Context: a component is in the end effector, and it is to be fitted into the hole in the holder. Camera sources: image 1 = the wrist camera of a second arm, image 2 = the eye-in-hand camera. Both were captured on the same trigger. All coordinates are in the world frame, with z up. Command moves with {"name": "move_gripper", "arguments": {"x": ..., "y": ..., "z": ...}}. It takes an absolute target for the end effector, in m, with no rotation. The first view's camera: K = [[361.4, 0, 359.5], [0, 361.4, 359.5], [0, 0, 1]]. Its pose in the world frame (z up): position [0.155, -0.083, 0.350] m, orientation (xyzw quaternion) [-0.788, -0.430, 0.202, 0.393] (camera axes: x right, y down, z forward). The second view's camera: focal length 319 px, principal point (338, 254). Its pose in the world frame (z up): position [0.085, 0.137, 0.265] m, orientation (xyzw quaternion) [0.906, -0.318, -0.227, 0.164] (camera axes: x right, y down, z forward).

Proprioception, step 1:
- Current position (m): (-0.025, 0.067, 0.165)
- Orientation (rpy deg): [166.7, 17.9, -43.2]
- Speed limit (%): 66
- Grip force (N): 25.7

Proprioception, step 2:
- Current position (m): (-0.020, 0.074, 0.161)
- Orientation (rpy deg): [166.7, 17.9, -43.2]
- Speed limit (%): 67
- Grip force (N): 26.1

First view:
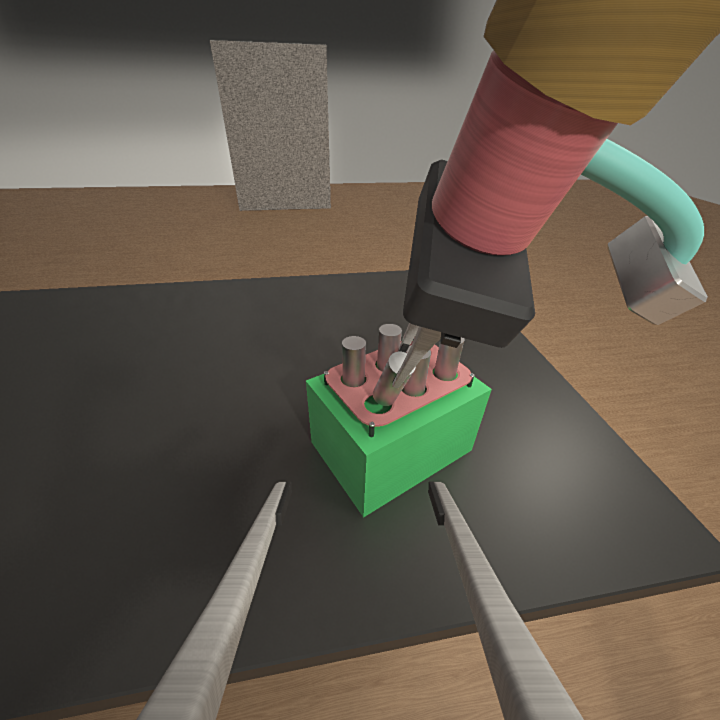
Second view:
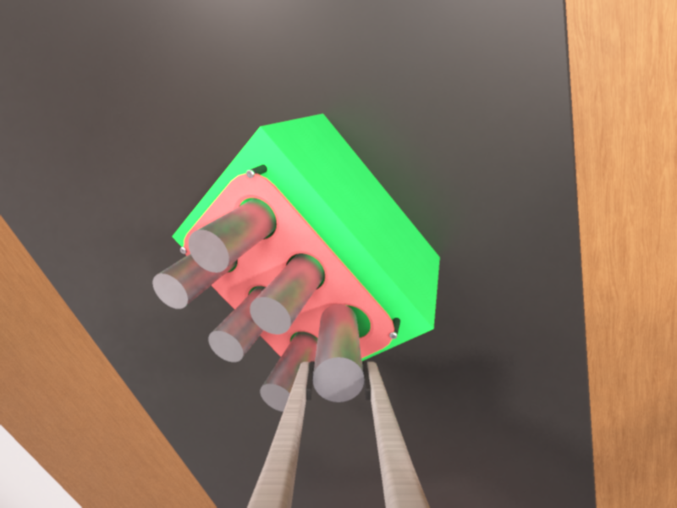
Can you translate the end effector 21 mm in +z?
{"name": "move_gripper", "arguments": {"x": -0.020, "y": 0.074, "z": 0.182}}
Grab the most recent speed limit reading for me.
67%
